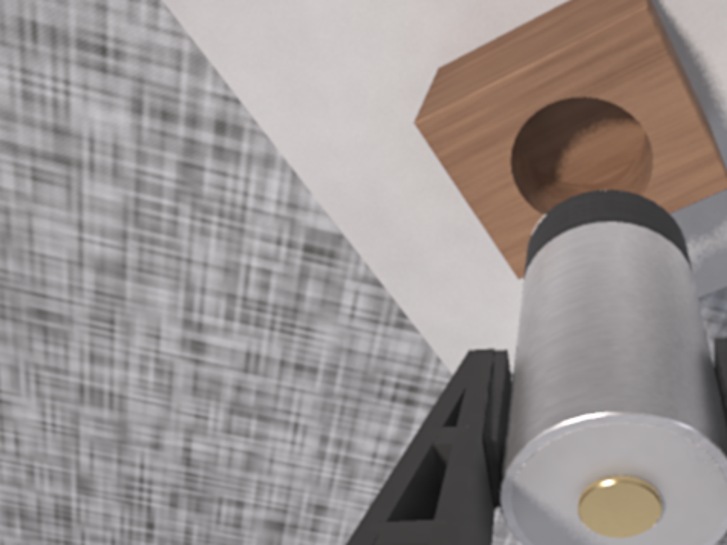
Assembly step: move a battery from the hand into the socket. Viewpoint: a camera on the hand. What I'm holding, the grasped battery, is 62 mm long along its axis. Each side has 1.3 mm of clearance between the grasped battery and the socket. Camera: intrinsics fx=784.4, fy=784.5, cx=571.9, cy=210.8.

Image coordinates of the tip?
[606, 259]

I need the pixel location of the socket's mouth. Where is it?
[581, 163]

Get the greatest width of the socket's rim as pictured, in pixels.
142

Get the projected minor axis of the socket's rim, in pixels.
127

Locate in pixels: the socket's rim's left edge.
[510, 166]

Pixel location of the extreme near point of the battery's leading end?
[604, 188]

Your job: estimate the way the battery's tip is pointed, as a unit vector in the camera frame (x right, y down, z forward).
[0.01, -0.49, 0.87]

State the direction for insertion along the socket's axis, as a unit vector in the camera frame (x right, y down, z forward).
[0.00, -0.50, 0.87]

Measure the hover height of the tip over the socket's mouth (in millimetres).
41.6

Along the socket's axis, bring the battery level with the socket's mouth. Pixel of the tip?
[601, 168]

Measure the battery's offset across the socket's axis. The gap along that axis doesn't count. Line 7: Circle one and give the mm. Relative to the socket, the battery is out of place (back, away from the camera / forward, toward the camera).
Back, away from the camera, 1.5 mm

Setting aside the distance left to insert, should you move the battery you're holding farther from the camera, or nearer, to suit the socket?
Nearer

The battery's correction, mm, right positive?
-4.8 mm

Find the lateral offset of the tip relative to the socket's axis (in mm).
5.0
